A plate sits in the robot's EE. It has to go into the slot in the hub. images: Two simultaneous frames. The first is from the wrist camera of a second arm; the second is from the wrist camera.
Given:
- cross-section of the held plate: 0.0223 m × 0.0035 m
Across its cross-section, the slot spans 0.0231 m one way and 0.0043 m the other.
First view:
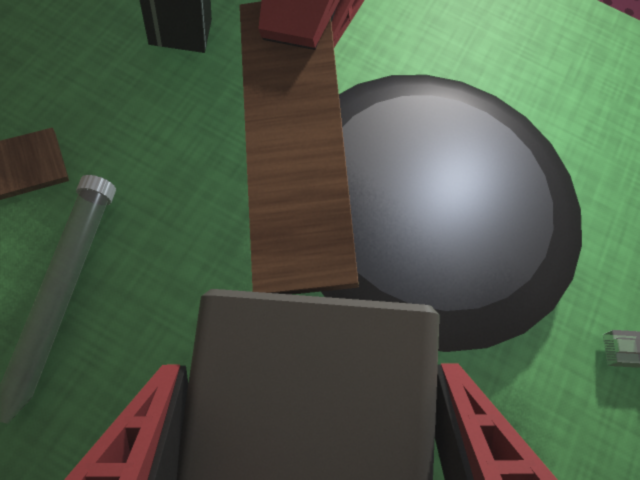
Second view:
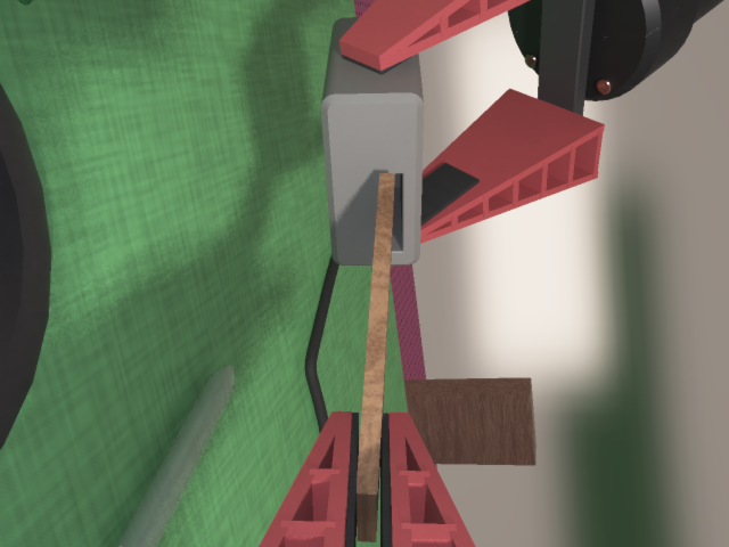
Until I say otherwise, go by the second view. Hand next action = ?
Tilt the plate's tail end 3° right and 10° to the near side, pivoting on its tip. Turn it 2° counterclockwise, as seen from its tail end. Shift the plate 1.8 mm right and 3.7 mm to the far side. Then guide it straight in.
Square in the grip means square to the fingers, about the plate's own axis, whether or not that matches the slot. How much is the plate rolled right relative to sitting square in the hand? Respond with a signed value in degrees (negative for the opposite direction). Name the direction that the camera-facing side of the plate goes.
0
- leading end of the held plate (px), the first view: [306, 291]
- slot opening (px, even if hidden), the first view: [286, 298]
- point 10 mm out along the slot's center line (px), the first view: [291, 252]
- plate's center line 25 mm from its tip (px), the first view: [298, 183]
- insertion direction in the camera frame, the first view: [-0.09, 0.96, -0.26]
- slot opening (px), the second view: [393, 215]
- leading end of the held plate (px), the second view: [386, 207]
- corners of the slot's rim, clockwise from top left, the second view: [384, 174], [402, 174], [402, 252], [385, 252]
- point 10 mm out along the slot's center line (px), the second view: [394, 239]
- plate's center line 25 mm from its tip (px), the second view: [381, 289]
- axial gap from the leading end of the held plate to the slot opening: 2.1 mm
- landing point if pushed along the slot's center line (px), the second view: [386, 202]
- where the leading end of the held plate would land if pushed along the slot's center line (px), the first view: [305, 301]
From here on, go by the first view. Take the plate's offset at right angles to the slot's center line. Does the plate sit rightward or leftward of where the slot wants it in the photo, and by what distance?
Rightward, 3.9 mm
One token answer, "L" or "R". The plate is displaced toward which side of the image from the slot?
R
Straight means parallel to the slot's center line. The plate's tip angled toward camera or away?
toward
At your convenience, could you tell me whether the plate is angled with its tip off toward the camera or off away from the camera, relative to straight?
Toward
